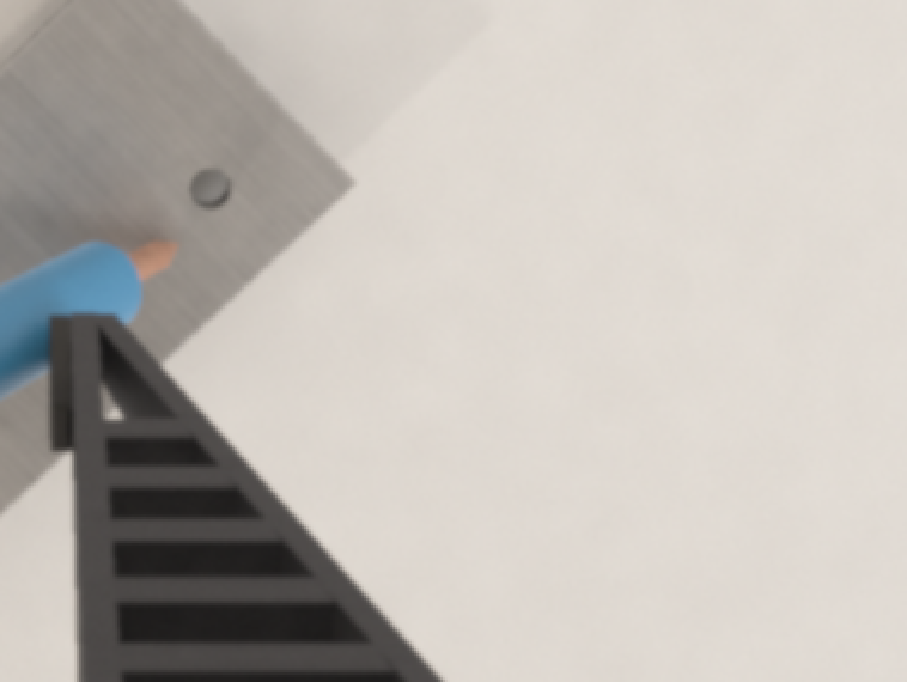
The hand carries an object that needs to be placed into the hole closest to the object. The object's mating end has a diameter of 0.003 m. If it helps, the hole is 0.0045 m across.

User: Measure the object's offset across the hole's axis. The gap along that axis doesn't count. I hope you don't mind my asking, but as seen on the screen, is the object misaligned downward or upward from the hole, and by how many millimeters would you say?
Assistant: Downward, 6.1 mm
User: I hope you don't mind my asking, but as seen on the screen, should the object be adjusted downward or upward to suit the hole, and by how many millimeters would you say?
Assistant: Upward, 6.1 mm
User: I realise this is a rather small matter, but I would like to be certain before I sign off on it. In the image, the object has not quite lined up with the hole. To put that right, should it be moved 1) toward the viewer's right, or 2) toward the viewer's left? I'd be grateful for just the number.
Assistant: 1
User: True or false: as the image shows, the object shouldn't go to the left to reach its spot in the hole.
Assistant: True
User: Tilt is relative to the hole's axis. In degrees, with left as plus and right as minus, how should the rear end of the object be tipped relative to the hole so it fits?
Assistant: -29°
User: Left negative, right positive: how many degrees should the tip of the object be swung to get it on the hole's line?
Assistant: -29°
